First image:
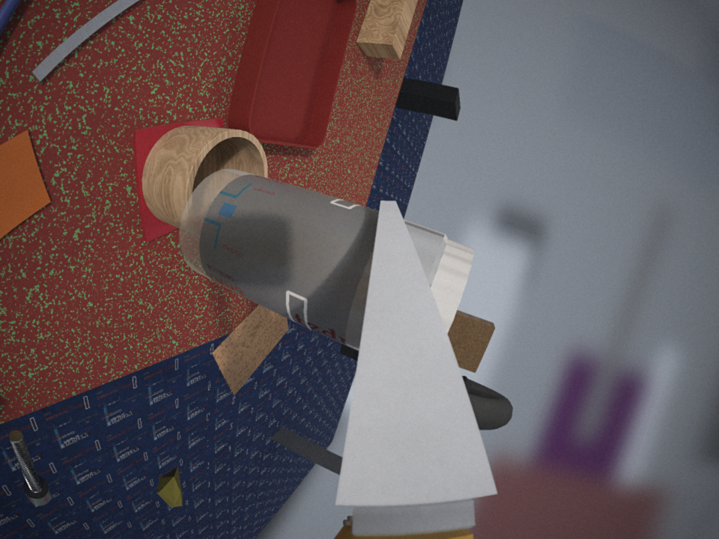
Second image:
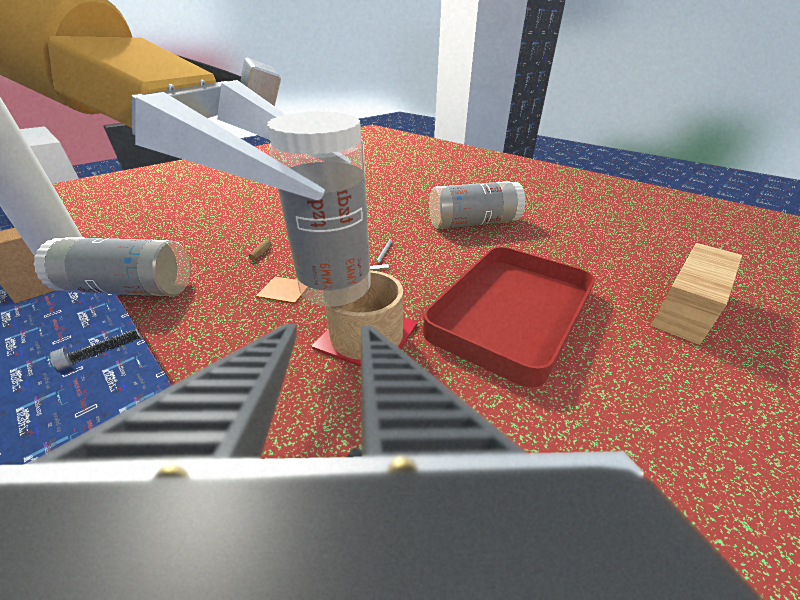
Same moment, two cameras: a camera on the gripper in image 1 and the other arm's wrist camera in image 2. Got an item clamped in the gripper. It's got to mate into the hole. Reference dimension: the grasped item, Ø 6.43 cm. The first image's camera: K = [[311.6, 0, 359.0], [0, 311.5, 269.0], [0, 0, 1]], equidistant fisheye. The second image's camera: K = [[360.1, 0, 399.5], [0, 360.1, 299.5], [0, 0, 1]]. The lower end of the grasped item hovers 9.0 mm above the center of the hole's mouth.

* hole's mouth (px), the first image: [231, 187]
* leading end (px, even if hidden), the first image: [218, 221]
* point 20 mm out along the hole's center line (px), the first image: [254, 193]
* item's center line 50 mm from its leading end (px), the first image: [286, 248]
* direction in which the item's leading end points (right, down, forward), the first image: [-0.91, -0.35, 0.24]
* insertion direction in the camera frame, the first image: [-0.90, -0.32, 0.28]
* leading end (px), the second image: [335, 285]
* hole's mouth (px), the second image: [363, 290]
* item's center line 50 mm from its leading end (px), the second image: [329, 236]
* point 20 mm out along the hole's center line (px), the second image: [362, 272]
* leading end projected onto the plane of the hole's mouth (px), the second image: [336, 293]
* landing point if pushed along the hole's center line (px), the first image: [208, 218]
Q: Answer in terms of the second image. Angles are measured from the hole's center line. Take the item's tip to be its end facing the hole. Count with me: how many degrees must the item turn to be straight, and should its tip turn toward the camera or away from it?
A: 3 degrees, toward the camera.
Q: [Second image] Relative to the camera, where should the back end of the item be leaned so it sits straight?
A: Away from the camera
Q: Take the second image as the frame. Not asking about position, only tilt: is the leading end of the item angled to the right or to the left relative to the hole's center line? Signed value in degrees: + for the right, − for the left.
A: 0
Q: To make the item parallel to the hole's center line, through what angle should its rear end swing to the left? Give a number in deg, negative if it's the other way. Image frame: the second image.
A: 0
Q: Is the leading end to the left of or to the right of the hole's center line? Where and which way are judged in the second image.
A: left
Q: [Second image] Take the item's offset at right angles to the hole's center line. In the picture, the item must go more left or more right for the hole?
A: More right
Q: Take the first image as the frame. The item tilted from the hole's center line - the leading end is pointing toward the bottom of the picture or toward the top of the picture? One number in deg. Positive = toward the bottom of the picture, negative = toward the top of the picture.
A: -1
